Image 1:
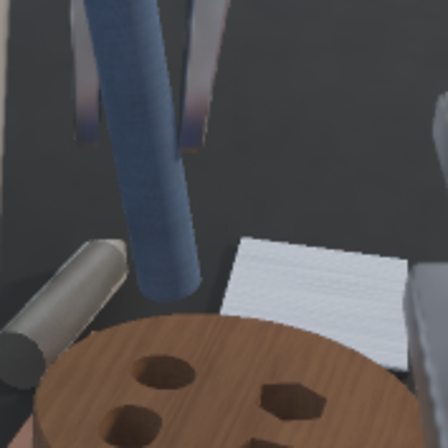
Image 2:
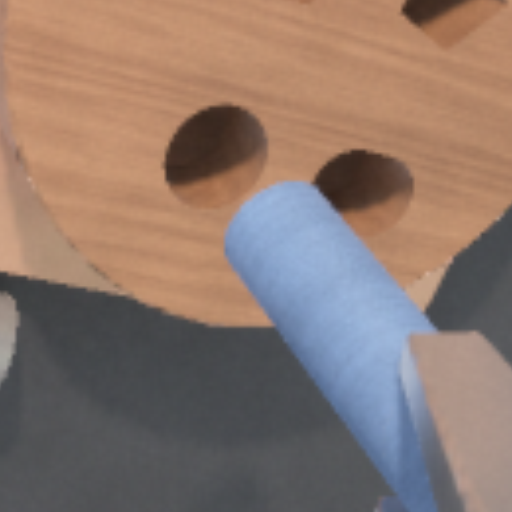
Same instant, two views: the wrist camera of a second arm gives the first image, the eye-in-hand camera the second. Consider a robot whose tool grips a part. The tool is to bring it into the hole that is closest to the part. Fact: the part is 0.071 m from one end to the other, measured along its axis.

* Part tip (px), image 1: [169, 282]
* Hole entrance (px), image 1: [162, 372]
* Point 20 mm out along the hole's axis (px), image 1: [169, 292]
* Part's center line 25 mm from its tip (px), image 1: [152, 184]
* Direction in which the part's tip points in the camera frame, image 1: [0.19, 0.82, 0.54]
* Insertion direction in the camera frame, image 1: [-0.03, 0.90, 0.44]
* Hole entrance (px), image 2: [216, 158]
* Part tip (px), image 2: [274, 228]
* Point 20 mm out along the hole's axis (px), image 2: [268, 219]
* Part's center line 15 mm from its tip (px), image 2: [335, 306]
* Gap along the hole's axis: 22.4 mm
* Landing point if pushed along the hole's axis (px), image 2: [214, 159]
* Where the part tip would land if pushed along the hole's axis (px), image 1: [162, 371]
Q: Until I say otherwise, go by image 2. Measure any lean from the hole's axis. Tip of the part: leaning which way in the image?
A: Left
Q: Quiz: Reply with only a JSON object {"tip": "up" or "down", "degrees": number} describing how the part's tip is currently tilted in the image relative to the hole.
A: {"tip": "up", "degrees": 13}
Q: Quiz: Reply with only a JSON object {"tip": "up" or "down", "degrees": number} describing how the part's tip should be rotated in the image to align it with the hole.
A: {"tip": "down", "degrees": 13}
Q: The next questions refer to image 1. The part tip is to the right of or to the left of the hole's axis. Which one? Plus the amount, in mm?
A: 0.2 mm left
